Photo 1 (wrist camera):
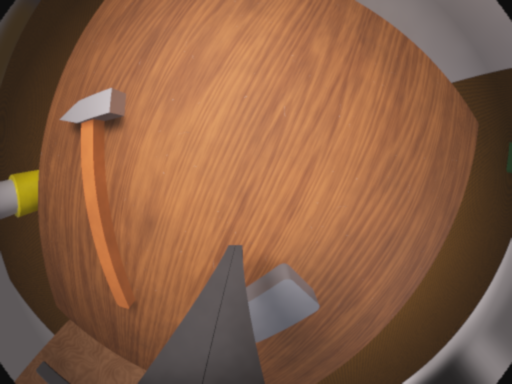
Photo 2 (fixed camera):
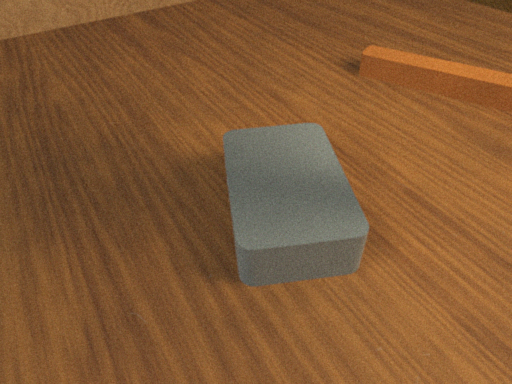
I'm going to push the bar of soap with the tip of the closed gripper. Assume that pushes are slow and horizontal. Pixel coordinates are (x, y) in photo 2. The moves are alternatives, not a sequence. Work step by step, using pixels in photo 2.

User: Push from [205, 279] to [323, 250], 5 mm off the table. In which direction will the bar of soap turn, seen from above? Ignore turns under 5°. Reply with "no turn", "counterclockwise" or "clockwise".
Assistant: Center of mass: [285, 194]
Looking along the push, its line passes 36 mm right of the center of mass.
Pushing on the right turns it counterclockwise.
Answer: counterclockwise

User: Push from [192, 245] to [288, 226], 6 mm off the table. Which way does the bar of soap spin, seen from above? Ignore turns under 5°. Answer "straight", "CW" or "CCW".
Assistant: Center of mass: [285, 194]
Looking along the push, its line passes 16 mm right of the center of mass.
Pushing on the right turns it counterclockwise.
Answer: CCW

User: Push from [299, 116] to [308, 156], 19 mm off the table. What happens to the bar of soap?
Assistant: Center of mass: [285, 194]
Looking along the push, its line passes 16 mm left of the center of mass.
Pushing on the left turns it clockwise.
Answer: It slides, and turns clockwise by about 15° (seen from above).

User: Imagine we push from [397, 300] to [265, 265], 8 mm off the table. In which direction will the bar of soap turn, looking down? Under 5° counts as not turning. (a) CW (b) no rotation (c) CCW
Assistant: Center of mass: [285, 194]
Looking along the push, its line passes 44 mm left of the center of mass.
Pushing on the left turns it clockwise.
Answer: a

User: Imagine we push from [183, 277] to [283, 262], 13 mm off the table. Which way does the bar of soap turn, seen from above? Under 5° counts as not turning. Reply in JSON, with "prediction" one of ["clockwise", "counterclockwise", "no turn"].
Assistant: Center of mass: [285, 194]
Looking along the push, its line passes 44 mm right of the center of mass.
Pushing on the right turns it counterclockwise.
Answer: {"prediction": "counterclockwise"}

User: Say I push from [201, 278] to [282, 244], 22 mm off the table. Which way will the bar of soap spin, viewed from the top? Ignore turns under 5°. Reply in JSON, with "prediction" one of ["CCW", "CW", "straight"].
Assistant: Center of mass: [285, 194]
Looking along the push, its line passes 35 mm right of the center of mass.
Pushing on the right turns it counterclockwise.
Answer: {"prediction": "CCW"}

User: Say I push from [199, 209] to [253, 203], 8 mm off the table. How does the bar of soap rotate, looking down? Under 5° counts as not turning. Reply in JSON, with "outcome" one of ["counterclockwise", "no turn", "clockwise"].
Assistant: Center of mass: [285, 194]
Looking along the push, its line passes 1 mm left of the center of mass.
That leaves almost no lever to turn it.
Answer: {"outcome": "no turn"}

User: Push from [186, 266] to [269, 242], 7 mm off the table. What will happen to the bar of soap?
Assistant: Center of mass: [285, 194]
Looking along the push, its line passes 23 mm right of the center of mass.
Pushing on the right turns it counterclockwise.
Answer: It slides, and turns counterclockwise by about 20° (seen from above).
